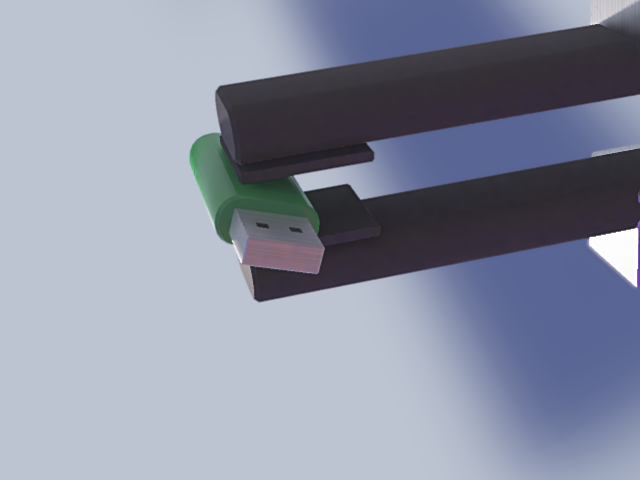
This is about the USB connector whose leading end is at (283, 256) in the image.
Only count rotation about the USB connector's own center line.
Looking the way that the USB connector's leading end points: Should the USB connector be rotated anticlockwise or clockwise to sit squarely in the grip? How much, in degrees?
clockwise, 19 degrees
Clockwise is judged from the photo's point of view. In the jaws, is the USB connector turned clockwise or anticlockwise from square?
clockwise
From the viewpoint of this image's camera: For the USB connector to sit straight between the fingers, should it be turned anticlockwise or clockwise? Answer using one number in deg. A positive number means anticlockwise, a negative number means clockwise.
+19
